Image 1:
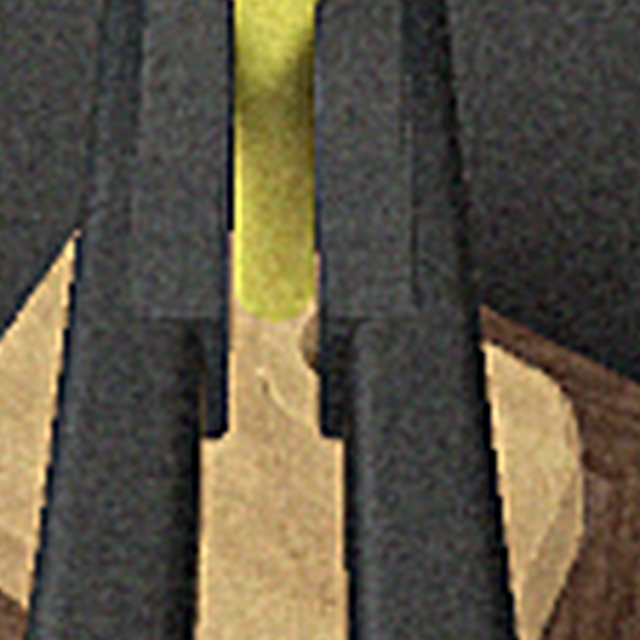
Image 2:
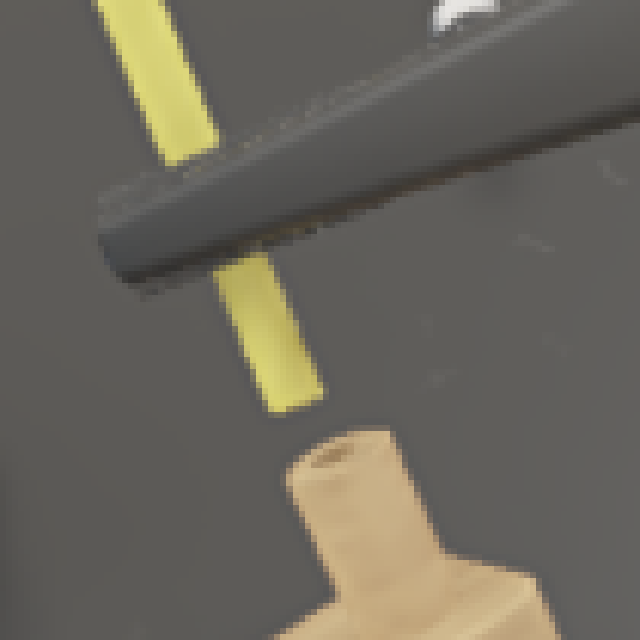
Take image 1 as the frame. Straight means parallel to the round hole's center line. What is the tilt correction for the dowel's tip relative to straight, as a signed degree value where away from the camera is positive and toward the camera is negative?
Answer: +2°
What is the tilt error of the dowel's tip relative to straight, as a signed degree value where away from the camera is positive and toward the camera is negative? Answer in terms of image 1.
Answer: -2°
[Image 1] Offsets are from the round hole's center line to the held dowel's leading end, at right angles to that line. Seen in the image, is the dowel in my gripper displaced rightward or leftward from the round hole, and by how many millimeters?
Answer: Leftward, 3.7 mm
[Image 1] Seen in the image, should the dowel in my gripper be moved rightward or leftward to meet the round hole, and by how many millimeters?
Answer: Rightward, 3.7 mm
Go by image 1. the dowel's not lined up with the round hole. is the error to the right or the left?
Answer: to the left
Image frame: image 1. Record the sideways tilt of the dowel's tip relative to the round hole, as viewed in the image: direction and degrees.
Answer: Left, 6°
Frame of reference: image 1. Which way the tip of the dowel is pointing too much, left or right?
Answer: It points too much to the left.
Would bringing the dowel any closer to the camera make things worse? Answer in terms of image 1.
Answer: Yes
